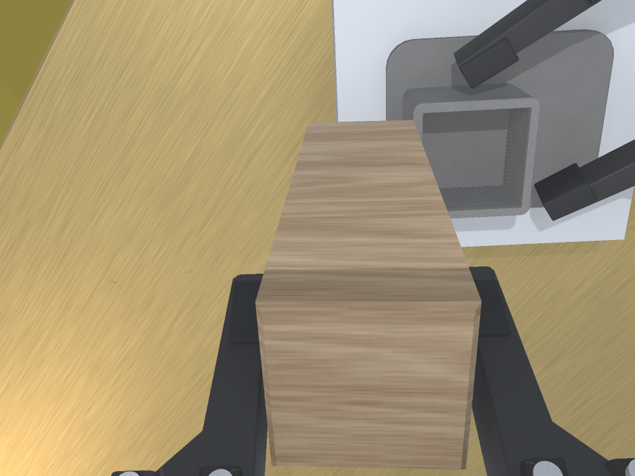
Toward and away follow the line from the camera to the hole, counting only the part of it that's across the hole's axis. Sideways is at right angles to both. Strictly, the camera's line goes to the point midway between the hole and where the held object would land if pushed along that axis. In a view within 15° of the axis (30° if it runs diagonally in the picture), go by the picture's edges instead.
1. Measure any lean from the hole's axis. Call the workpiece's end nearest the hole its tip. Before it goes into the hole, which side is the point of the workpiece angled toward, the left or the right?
It's angled toward the right.
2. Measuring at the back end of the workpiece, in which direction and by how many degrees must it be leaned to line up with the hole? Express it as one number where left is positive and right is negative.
-3°
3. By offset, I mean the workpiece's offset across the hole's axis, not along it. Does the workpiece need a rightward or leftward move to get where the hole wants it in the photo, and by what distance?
Rightward, 37.8 mm
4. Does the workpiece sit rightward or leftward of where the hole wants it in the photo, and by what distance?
Leftward, 37.8 mm
